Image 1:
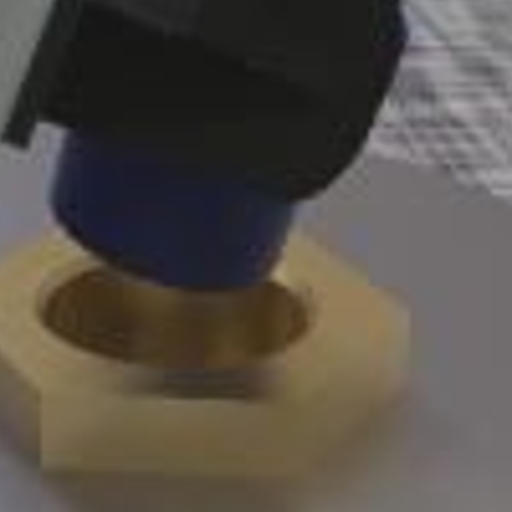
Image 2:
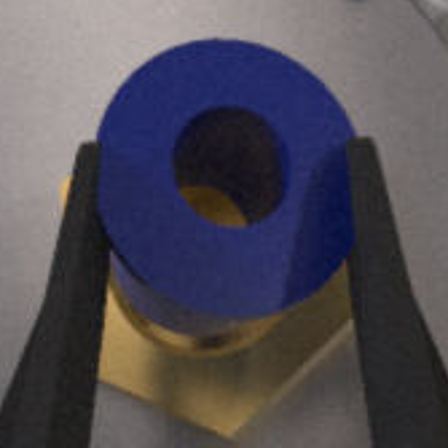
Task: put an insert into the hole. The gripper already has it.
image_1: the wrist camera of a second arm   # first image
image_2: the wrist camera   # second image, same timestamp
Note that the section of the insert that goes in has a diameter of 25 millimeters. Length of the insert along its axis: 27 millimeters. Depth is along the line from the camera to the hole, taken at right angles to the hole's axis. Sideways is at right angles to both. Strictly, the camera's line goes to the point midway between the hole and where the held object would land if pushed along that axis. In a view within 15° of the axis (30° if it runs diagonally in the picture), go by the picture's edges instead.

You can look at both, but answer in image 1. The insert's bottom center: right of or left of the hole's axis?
Left
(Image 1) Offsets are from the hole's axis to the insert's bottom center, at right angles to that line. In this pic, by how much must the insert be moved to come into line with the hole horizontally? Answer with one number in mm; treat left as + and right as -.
-1 mm
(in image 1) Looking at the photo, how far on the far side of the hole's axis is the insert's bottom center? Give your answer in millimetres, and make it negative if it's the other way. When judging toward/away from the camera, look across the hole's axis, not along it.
-2
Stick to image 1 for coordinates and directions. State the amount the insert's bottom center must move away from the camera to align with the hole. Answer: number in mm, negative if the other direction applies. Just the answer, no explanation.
2
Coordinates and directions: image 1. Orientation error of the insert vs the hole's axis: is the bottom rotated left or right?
Left
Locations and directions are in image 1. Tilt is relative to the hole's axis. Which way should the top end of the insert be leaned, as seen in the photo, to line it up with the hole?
Left
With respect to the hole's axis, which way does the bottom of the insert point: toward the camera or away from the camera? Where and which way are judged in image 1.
Away
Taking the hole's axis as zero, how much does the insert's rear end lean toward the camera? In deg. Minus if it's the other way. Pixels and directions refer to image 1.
7
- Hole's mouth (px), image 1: (176, 302)
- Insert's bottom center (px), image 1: (166, 221)
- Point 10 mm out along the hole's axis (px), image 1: (179, 214)
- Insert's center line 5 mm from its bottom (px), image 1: (179, 180)
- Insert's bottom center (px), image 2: (197, 238)
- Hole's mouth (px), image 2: (205, 241)
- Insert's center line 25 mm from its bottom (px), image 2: (229, 169)
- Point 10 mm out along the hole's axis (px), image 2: (197, 222)
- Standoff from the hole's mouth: 10 mm
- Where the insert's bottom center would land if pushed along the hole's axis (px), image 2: (205, 256)
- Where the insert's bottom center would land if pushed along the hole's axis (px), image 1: (164, 309)
